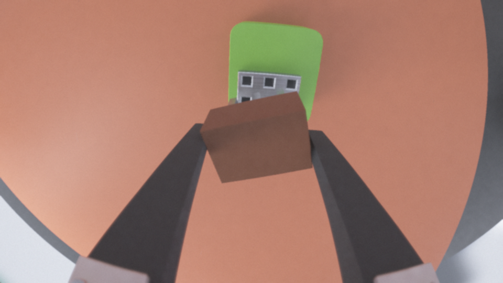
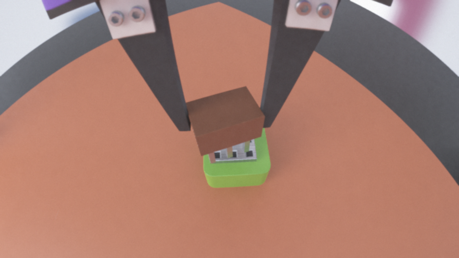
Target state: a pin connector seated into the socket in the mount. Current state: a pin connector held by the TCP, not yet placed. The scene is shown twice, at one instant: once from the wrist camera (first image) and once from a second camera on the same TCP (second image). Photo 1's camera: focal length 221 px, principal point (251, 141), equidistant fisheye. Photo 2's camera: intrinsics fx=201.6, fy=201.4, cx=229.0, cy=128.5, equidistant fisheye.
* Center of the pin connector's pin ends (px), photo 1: (259, 106)
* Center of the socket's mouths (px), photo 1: (268, 93)
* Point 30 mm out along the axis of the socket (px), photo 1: (272, 117)
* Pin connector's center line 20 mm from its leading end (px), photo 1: (259, 124)
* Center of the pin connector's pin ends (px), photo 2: (226, 148)
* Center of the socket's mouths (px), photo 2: (232, 146)
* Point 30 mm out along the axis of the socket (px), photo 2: (232, 122)
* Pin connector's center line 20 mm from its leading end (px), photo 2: (225, 131)
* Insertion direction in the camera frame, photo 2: [0.01, 0.58, 0.81]
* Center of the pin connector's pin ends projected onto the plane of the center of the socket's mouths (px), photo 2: (226, 153)
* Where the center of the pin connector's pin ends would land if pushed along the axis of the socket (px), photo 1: (259, 101)
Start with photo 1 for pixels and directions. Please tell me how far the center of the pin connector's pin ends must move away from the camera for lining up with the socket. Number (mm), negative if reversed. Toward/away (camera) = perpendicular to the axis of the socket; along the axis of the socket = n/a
-4.3
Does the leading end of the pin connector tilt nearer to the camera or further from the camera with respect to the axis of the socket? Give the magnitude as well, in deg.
1 degree further
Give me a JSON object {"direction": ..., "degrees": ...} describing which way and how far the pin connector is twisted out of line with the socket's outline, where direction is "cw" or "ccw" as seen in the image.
{"direction": "ccw", "degrees": 17}
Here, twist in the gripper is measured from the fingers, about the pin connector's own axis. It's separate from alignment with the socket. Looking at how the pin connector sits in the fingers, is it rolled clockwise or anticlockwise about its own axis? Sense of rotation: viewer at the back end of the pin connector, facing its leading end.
Anticlockwise
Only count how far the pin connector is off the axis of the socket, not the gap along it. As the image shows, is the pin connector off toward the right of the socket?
No
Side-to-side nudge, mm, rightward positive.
5.5 mm
